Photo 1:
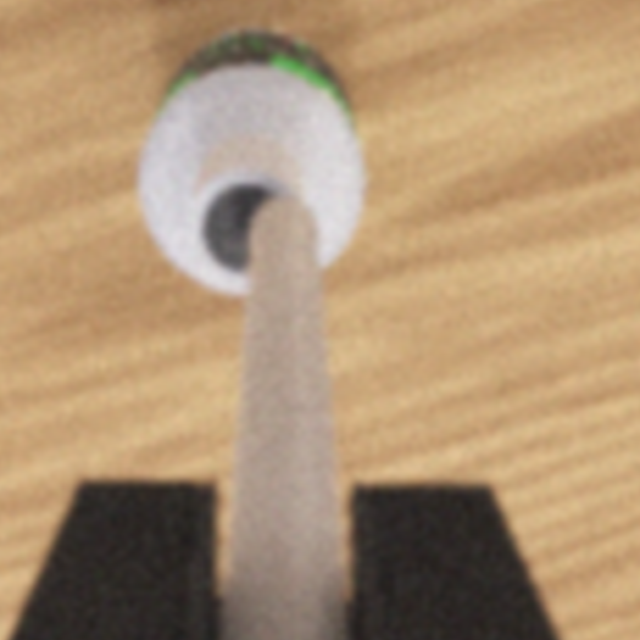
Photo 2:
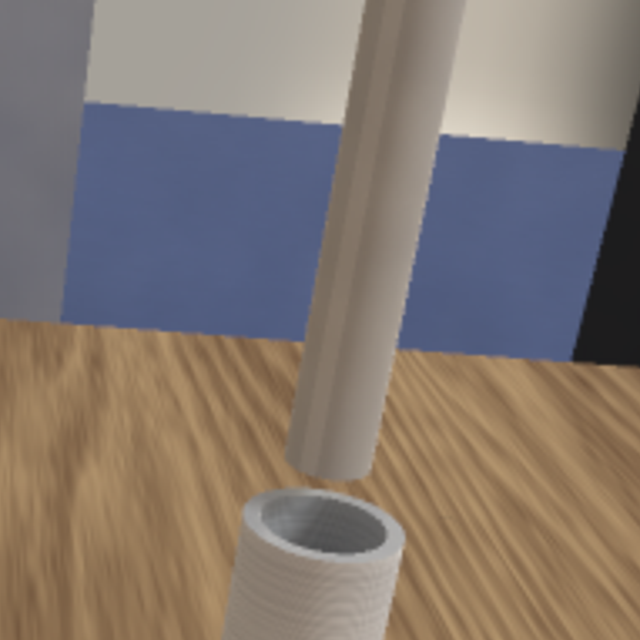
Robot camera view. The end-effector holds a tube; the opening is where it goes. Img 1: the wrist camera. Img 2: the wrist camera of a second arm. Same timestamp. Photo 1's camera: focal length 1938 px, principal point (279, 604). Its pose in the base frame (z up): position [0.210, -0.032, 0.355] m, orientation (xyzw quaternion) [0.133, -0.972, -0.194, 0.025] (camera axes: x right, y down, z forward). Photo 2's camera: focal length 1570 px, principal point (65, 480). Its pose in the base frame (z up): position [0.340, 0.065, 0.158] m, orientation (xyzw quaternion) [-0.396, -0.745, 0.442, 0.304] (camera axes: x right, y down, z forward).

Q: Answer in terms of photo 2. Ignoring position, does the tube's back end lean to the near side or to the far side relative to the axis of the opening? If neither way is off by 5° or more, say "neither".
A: neither

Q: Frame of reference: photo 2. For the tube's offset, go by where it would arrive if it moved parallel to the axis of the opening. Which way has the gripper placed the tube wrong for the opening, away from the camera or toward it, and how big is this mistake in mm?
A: Away from the camera, 5.2 mm.

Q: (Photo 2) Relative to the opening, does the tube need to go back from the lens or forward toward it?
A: Forward toward the lens, 5.2 mm.
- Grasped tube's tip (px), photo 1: (285, 229)
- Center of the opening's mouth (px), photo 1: (247, 229)
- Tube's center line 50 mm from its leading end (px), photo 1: (285, 321)
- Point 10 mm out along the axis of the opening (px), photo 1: (246, 245)
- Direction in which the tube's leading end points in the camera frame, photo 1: [0.00, -0.38, 0.92]
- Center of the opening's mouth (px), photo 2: (323, 523)
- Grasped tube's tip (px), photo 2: (327, 461)
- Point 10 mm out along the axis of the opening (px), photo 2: (341, 433)
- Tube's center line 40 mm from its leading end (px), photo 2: (402, 70)
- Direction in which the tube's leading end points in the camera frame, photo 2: [-0.10, 0.90, 0.43]
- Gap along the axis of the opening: 4.6 mm
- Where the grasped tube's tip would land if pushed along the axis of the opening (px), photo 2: (319, 501)
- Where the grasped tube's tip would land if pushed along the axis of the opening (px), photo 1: (285, 222)
